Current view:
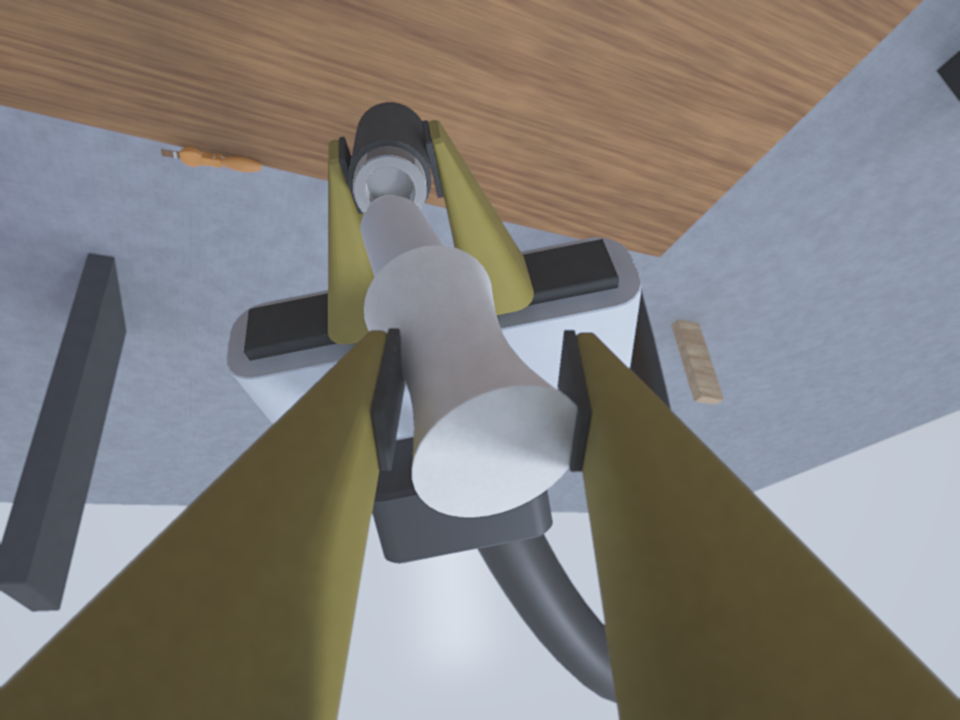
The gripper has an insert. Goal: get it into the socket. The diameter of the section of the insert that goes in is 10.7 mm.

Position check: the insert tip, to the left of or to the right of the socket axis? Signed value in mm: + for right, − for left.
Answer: -0.1
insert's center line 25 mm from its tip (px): (413, 269)
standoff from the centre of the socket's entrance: 20.4 mm
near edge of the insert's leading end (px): (389, 195)
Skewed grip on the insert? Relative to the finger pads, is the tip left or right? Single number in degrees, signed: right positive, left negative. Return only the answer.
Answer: -18
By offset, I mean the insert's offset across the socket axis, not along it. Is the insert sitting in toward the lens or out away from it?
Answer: in
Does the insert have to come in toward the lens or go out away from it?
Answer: out
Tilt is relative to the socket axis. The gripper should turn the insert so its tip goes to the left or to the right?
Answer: So the tip goes to the right.
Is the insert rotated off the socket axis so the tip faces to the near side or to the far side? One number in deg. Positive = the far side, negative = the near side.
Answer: 3
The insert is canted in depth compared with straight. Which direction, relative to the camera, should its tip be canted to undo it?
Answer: Toward the camera
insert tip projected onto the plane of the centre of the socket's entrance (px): (389, 180)
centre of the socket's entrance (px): (389, 191)
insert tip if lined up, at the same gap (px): (388, 229)
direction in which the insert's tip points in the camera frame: [-0.31, -0.58, 0.75]
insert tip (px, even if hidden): (388, 217)
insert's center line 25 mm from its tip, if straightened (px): (386, 275)
